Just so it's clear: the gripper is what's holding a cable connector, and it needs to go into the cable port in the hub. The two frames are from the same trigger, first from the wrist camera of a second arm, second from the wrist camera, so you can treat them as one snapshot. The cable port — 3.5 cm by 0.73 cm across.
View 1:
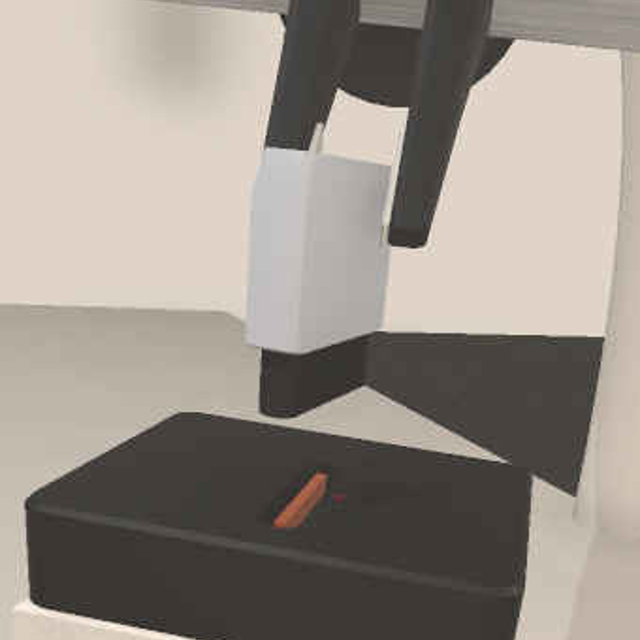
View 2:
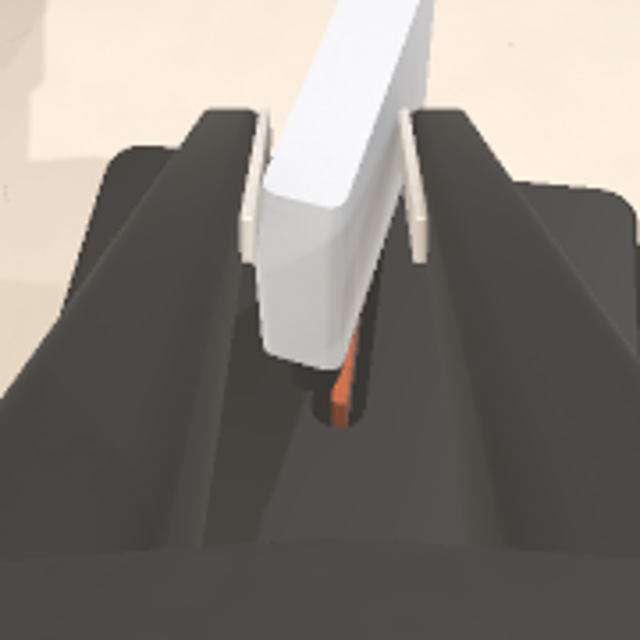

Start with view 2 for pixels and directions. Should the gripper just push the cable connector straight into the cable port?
Not yet. Roll the cable connector 10 degrees anticlockwise, as seen from its tail end. Move the cable connector 3.9 mm away from the viewer. Then push it straight in.
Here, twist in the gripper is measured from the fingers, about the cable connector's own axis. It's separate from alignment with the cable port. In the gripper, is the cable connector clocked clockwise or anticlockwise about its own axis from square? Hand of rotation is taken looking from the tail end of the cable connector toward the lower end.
clockwise
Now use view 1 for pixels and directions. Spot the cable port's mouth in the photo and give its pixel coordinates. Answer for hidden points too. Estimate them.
x=302, y=492
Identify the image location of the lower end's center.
x=315, y=397
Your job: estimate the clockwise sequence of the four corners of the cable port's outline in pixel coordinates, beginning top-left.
x=309, y=461, x=344, y=467, x=294, y=530, x=251, y=522
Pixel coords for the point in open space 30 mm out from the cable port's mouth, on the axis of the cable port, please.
x=316, y=322
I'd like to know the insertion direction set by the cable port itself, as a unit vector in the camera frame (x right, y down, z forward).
[-0.11, 0.92, 0.38]
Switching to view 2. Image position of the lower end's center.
x=348, y=271
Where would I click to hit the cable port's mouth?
x=351, y=309
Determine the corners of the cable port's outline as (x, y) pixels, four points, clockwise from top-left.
x=340, y=204, x=388, y=209, x=363, y=429, x=307, y=423
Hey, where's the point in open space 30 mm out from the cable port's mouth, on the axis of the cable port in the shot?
x=351, y=184
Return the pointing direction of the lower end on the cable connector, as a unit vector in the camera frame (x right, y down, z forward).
[0.00, 0.63, 0.77]
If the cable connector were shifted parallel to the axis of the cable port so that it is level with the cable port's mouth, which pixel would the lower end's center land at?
x=347, y=334
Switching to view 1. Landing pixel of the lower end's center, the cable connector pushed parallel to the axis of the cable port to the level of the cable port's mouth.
x=308, y=485
